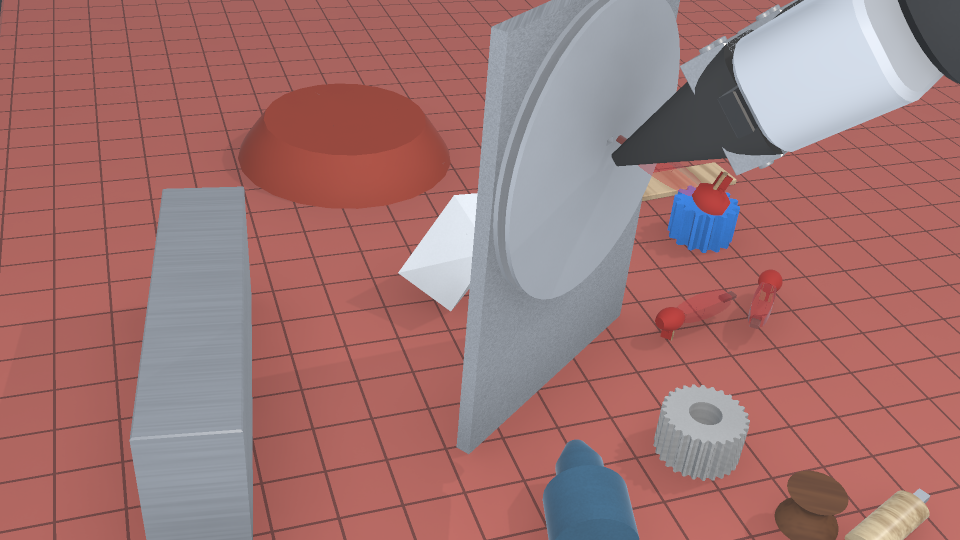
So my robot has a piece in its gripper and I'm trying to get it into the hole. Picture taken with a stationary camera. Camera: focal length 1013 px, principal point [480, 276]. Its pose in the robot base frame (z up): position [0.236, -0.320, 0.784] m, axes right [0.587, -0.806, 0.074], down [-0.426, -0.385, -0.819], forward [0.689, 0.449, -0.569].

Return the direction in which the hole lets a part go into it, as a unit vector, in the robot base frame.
[0.00, 1.00, 0.00]
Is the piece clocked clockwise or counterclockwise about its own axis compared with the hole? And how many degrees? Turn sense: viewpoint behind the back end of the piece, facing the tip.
Can't tell exactly from this view: probably between 37 degrees clockwise and 4 degrees counterclockwise. A closer look or another angle would help.
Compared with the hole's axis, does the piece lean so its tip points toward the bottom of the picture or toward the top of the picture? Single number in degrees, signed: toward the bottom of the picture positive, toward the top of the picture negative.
-13
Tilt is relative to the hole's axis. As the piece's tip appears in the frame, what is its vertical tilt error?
Tip tilted up
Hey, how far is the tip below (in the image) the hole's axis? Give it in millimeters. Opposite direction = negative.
-2.2
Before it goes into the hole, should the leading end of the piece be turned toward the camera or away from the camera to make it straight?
away
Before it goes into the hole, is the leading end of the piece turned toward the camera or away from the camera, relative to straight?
toward
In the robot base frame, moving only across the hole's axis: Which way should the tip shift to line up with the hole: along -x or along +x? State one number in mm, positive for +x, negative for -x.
-3.5
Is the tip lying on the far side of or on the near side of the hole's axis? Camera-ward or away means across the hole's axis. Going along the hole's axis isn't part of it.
Far side
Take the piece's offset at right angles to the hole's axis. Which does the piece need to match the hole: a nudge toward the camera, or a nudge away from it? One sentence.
It needs a nudge toward the camera.
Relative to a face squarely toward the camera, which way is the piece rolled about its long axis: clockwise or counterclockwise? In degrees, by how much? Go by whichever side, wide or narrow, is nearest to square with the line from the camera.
Hard to tell from this view: somewhere between 16 degrees clockwise and 25 degrees counterclockwise. A closer look or another angle would help.
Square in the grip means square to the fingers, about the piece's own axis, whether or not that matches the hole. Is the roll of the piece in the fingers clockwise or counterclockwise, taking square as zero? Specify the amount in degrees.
Unclear from this view: somewhere between 33 degrees clockwise and 8 degrees counterclockwise. A closer look or another angle would help.
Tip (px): [618, 137]
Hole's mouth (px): [609, 141]
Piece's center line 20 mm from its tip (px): [665, 168]
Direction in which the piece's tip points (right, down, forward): [-0.81, -0.57, 0.15]
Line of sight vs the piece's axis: 83 degrees
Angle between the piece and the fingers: 62 degrees
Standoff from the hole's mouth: 1.3 mm
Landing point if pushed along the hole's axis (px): [614, 136]
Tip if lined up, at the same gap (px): [613, 142]
